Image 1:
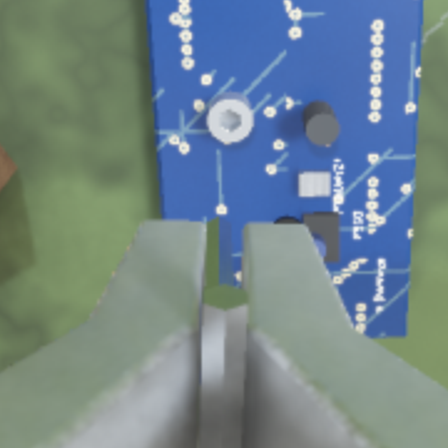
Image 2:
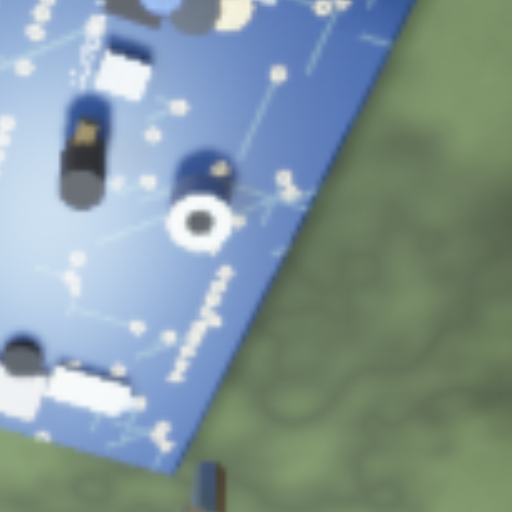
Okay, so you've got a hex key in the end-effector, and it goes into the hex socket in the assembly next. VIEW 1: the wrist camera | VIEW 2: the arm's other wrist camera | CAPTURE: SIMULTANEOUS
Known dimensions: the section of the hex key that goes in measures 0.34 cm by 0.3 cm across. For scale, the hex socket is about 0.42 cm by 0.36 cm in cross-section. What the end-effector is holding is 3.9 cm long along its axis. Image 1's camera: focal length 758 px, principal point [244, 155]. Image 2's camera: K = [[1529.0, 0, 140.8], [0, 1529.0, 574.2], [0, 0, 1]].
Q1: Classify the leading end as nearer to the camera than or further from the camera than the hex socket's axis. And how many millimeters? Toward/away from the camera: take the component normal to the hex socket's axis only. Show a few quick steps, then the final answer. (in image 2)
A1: Image 2: leading end at [208, 470], hex socket at [200, 222]
Image 1: leading end at [218, 228], hex socket at [230, 121]
Let g be the gap along the axis, d the offset away from image 2's camera, and s the offset to the right in image 2
s ≈ 0.8 mm
In image 2 it looks 25.4 mm out along the axis: 0.56 g + 0.83 d = 25.4
In image 1 it looks 12.8 mm out along the axis: 0.31 g - 0.86 d + 0.4 s = 12.8
Solving: g = 43.6 mm, d = 1.2 mm
Final answer: 1.2 mm further

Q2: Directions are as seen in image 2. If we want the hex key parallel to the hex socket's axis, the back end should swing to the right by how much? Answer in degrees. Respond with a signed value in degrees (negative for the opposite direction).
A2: 1

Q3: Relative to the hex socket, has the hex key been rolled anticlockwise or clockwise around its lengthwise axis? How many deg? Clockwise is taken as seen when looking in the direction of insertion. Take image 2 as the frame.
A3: Can't tell exactly from this view: somewhere between 16 degrees clockwise and 15 degrees anticlockwise. A closer look or another angle would help.
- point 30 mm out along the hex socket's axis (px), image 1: [228, 188]
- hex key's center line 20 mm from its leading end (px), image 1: [219, 321]
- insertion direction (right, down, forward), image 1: [-0.01, -0.35, 0.94]
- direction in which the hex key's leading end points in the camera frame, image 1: [-0.04, -0.35, 0.94]
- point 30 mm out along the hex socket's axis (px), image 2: [201, 378]
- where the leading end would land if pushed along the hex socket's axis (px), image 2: [206, 229]
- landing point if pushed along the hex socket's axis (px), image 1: [223, 117]

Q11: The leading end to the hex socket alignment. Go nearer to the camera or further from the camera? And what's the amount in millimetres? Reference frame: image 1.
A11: 0.6 mm further
